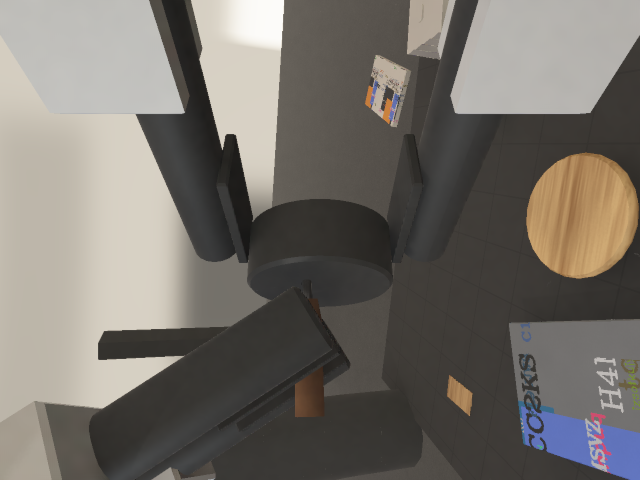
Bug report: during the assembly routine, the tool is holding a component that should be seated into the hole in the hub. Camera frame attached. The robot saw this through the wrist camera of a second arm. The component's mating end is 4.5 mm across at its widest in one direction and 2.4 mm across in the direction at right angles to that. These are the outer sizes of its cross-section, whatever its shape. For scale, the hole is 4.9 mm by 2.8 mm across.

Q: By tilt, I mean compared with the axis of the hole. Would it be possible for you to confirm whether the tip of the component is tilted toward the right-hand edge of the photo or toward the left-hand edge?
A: It is tilted toward the left-hand edge.
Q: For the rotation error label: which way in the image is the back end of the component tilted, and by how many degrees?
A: Right, 2.0°
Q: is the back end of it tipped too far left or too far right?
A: right
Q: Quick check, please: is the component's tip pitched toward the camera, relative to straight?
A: Yes
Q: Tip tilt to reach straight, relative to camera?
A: 4.0° away from the camera.
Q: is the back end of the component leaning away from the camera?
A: yes
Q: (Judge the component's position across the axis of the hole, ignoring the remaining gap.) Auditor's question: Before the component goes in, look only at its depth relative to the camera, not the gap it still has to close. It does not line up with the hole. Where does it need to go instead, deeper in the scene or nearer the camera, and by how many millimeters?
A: Deeper in the scene, 3 mm
